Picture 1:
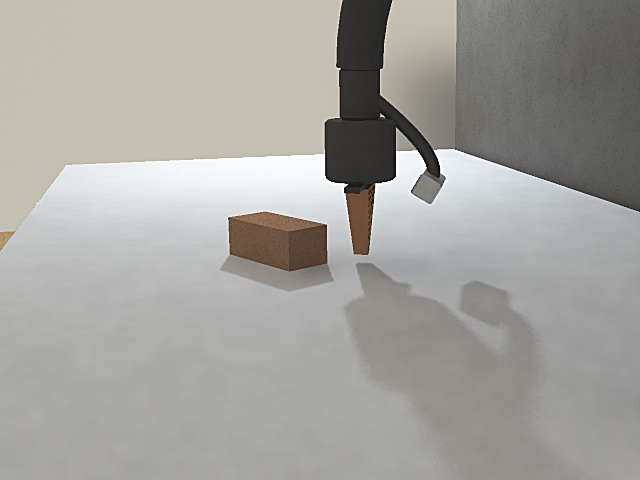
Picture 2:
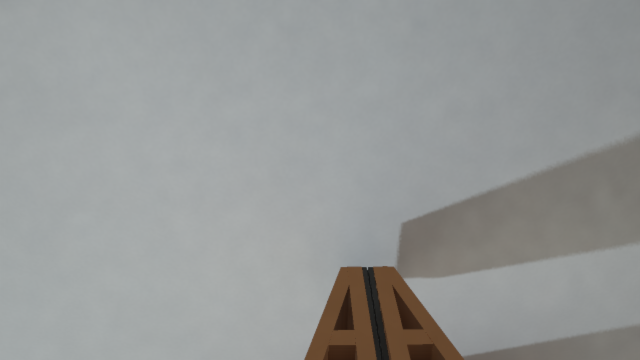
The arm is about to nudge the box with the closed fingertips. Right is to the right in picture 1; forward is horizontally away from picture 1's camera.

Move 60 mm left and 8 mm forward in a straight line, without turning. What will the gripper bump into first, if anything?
The box
